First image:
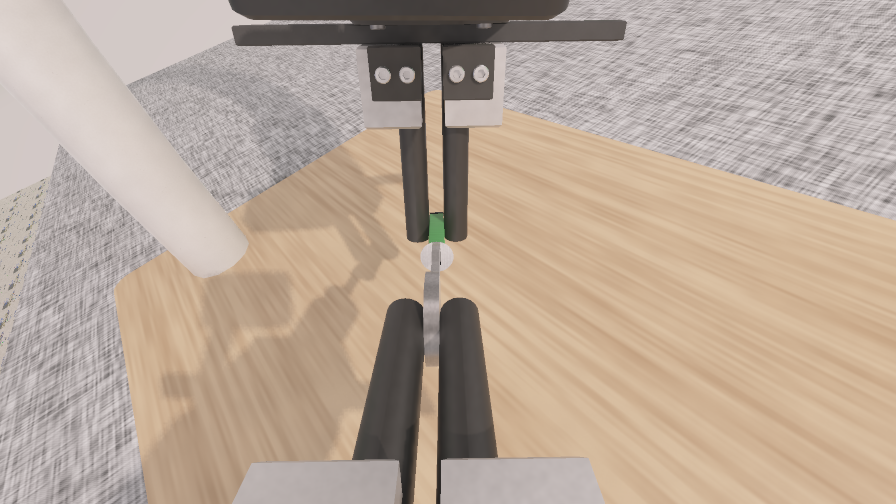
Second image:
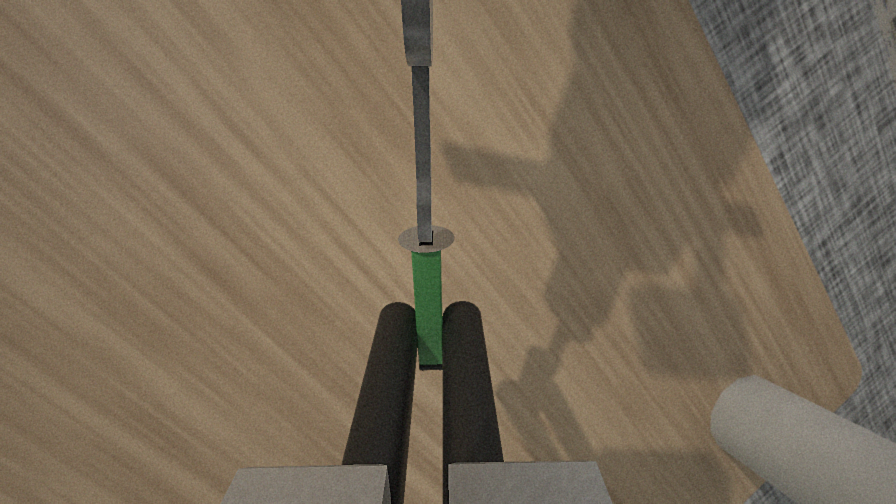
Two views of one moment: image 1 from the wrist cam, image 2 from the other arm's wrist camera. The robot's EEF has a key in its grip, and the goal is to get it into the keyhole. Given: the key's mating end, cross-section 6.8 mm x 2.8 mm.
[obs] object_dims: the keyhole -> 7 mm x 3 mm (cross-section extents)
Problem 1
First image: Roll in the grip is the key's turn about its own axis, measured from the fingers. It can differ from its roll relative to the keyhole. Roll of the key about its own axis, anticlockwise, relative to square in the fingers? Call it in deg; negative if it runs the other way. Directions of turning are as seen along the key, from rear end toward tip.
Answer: 0.0
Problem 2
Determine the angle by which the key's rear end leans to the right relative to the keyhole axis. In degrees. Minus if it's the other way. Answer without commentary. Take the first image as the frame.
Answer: -1.1
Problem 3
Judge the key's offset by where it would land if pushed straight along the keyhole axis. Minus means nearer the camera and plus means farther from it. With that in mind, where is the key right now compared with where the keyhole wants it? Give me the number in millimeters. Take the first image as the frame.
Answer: -5.1 mm
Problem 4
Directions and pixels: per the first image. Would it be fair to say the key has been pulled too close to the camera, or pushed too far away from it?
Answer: pulled
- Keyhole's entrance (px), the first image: (436, 256)
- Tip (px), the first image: (436, 247)
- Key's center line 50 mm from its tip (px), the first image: (432, 328)
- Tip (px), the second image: (425, 239)
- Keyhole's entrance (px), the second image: (426, 238)
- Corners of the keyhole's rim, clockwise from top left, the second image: (420, 230), (433, 230), (432, 245), (418, 245)
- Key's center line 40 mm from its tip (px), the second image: (419, 20)
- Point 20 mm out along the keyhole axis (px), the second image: (422, 150)
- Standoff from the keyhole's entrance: 2.5 mm
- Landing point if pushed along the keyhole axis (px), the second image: (425, 249)
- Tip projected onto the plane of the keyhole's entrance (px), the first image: (436, 244)
